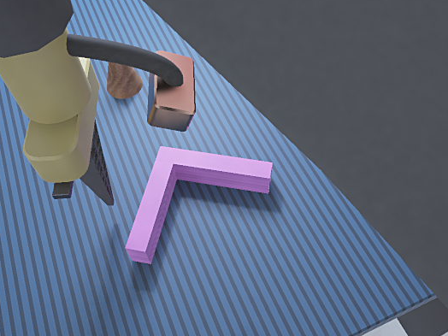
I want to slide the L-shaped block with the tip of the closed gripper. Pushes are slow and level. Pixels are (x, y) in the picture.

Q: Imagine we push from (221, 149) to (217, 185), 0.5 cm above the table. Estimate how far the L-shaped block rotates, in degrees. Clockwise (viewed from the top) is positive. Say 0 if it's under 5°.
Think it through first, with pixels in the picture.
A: In the picture, it goes mostly down.
The center of mass is at (187, 187). Projected to the push's height, it's at (188, 192).
The push's line passes right of the center of mass.
Pushing down, right of the center of mass, turns it clockwise.
Answer: 13
